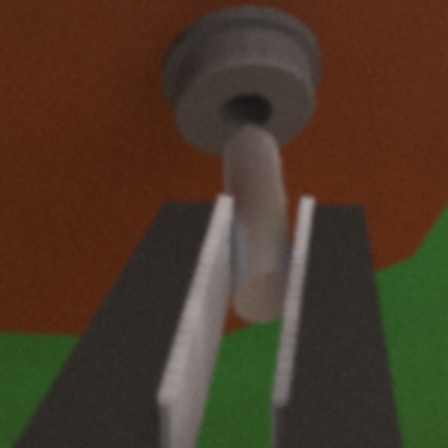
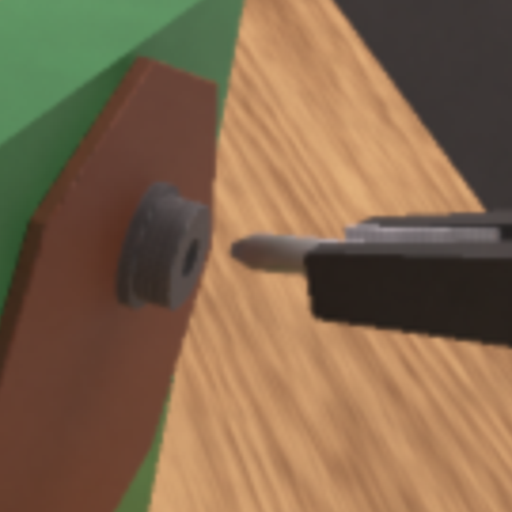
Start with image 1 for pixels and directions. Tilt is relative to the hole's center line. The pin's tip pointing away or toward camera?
away
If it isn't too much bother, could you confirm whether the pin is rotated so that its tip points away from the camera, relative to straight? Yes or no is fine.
Yes
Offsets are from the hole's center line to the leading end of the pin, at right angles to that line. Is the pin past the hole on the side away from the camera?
No
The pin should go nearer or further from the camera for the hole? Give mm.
Further, 4.3 mm.
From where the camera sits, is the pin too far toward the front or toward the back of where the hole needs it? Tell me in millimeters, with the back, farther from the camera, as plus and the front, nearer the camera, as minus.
-4.3 mm
